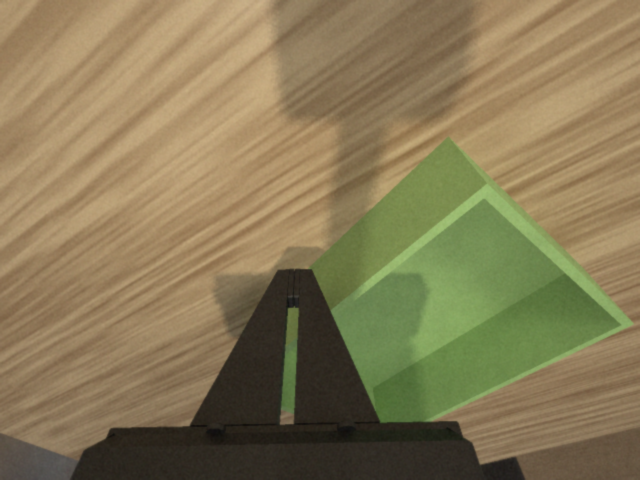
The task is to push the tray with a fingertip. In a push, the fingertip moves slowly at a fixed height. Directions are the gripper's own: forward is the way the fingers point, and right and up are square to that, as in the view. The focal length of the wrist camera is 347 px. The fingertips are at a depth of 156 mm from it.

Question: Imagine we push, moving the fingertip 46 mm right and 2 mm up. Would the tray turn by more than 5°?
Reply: Yes.

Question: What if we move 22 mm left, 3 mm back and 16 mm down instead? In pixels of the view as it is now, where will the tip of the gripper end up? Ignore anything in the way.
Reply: [250, 303]
